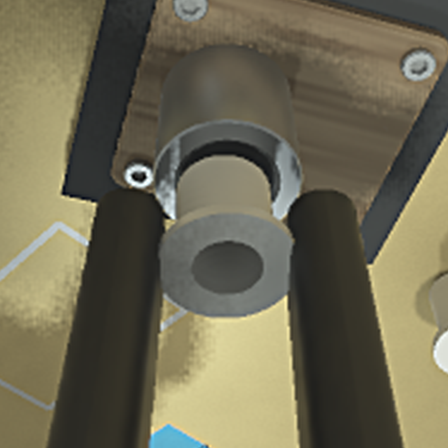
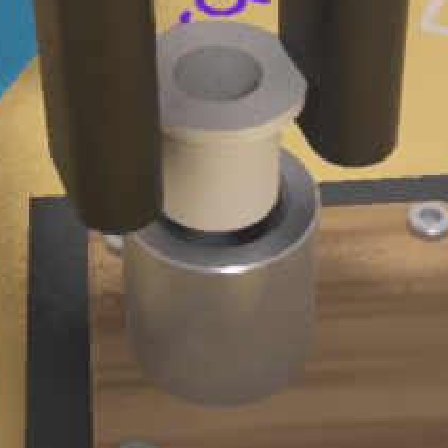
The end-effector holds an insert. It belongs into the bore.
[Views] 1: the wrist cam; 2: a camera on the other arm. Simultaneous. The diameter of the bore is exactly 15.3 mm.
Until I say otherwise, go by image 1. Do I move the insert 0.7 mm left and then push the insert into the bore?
Not yet. That move goes the wrong way. Shift the insert 0.7 mm right. Then slide it straight in.
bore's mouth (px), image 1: [227, 183]
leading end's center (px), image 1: [222, 193]
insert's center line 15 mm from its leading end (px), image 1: [227, 256]
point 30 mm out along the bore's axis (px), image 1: [230, 323]
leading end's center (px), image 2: [214, 188]
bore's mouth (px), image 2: [219, 196]
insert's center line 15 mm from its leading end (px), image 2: [217, 90]
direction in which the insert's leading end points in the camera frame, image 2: [0.04, 0.77, 0.64]
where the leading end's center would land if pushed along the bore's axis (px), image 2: [215, 200]
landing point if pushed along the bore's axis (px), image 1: [222, 185]
